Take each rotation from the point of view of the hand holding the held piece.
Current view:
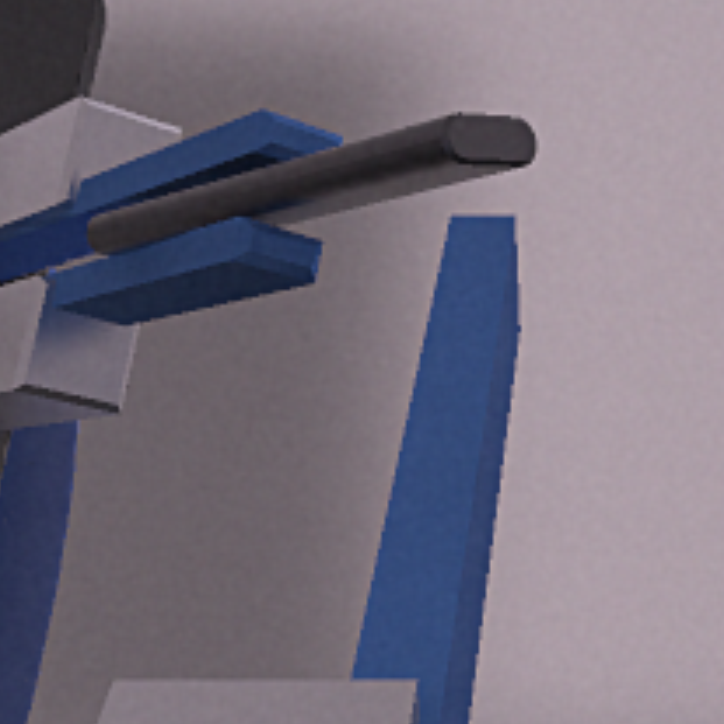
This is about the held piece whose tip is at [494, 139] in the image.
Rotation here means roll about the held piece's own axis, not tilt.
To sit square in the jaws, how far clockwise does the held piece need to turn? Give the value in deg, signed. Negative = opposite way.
-16

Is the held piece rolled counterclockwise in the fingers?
No
